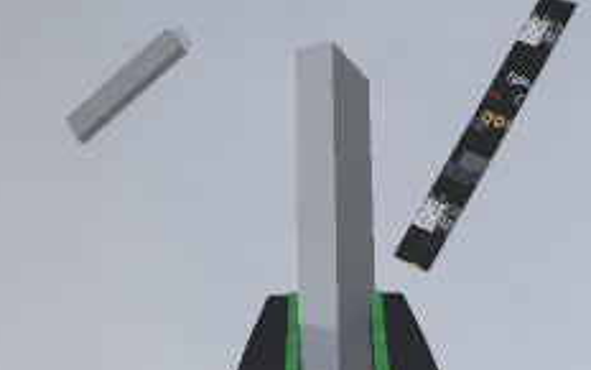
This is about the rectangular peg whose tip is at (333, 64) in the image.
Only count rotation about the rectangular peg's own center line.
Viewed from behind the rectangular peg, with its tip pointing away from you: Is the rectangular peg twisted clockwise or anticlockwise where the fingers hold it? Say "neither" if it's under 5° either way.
Anticlockwise

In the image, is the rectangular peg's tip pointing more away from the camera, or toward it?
Away
